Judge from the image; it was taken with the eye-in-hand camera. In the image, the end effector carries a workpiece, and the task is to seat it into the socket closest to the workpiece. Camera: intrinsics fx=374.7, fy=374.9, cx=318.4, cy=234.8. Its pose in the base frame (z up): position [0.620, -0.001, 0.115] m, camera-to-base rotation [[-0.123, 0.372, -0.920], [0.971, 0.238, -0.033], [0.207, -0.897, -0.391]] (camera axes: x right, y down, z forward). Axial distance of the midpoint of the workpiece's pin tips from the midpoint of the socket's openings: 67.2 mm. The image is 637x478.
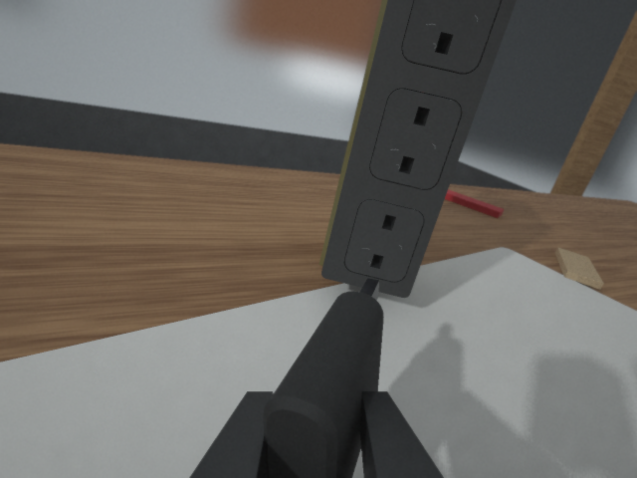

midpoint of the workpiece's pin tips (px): x=371, y=316
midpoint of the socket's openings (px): x=382, y=242
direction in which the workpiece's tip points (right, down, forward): [0.34, -0.31, 0.89]
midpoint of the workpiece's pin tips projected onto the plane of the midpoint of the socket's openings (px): x=370, y=240
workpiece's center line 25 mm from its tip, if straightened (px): x=371, y=367
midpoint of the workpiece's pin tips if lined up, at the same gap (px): x=389, y=319
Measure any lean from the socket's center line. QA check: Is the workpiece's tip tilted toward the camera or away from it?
The tip is tilted 4.1° away from the camera.
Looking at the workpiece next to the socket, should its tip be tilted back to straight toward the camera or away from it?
Its tip should be tilted back toward the camera.
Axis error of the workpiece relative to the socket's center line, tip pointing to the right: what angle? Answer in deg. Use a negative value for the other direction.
12.8
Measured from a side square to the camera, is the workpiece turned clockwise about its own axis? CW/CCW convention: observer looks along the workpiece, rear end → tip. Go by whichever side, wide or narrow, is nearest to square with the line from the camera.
no
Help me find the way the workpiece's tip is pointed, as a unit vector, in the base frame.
[-0.97, 0.23, 0.00]
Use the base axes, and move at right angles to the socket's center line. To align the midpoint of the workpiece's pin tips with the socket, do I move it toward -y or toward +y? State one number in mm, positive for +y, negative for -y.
6.3
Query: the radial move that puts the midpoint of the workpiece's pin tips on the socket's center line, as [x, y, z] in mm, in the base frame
[0.0, 6.3, 0.4]
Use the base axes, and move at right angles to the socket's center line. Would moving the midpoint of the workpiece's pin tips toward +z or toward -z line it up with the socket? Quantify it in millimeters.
0.4 mm +z
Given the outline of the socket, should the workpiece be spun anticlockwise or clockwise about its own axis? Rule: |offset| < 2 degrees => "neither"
clockwise
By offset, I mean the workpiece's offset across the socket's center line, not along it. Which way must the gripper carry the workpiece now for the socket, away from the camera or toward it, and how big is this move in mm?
Away from the camera, 1.6 mm.
